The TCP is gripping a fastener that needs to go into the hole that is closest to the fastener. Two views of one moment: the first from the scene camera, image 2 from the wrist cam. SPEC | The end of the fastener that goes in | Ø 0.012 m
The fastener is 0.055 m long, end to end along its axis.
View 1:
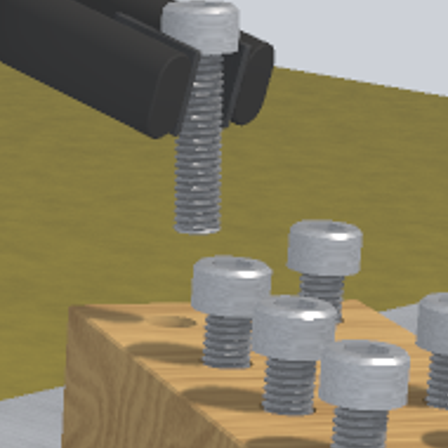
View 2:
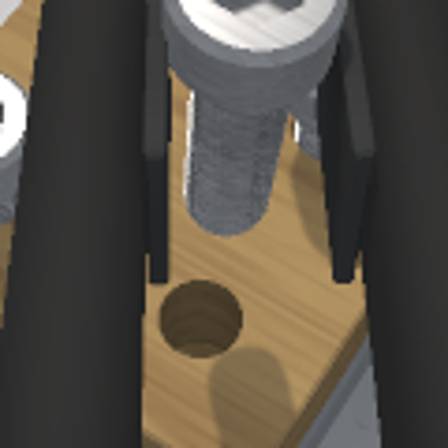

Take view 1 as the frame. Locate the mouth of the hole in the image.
[171, 321]

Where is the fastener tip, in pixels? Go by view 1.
[197, 230]

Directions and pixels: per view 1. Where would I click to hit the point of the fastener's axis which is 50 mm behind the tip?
[200, 25]

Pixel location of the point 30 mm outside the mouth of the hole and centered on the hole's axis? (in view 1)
[178, 204]

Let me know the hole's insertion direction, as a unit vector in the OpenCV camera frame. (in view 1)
[-0.06, 0.95, 0.31]

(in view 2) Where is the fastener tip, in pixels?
[225, 198]

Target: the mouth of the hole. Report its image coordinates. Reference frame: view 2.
[200, 318]

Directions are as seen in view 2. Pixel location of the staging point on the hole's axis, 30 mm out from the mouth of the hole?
[203, 242]

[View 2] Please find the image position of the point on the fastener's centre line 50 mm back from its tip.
[252, 7]

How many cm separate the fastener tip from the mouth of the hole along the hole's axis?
2.55 cm

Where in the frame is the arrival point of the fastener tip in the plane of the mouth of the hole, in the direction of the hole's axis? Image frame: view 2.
[221, 267]

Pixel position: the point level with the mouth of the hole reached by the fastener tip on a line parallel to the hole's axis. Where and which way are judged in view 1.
[190, 330]

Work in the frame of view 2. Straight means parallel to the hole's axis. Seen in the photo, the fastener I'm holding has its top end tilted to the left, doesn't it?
No

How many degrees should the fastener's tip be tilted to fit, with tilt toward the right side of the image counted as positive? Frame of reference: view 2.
1.7°

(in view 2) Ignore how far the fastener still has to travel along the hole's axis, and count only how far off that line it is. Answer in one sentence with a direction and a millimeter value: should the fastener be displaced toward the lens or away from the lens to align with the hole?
It should be displaced 8.8 mm toward the lens.

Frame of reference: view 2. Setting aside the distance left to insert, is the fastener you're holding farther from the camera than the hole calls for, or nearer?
Farther

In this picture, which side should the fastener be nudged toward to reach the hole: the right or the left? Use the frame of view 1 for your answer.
It should be nudged toward the left.

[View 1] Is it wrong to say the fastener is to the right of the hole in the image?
No
